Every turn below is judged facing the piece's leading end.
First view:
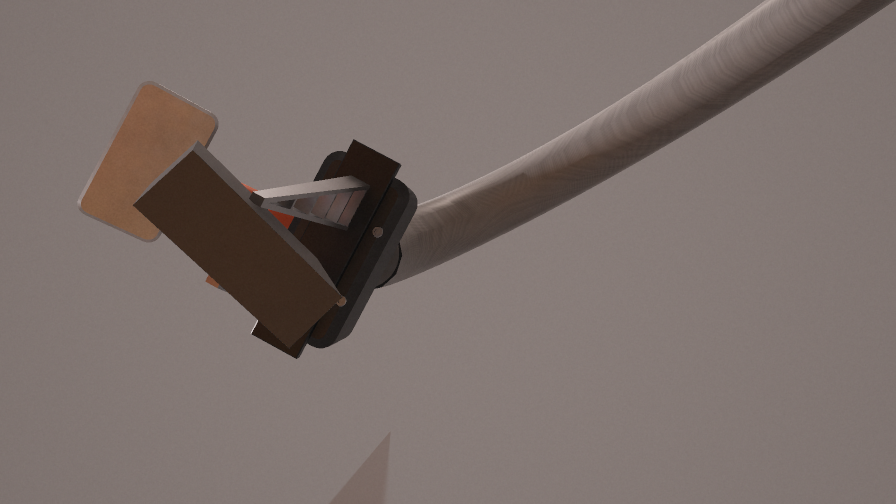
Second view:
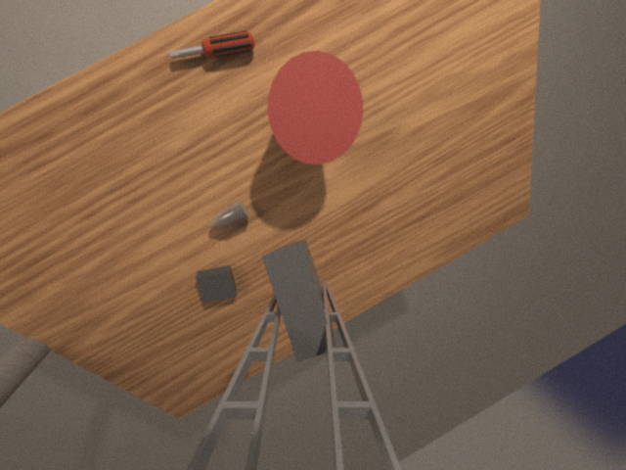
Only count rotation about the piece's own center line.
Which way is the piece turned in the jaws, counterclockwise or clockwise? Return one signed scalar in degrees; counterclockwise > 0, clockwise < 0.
-19

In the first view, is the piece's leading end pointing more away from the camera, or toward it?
toward
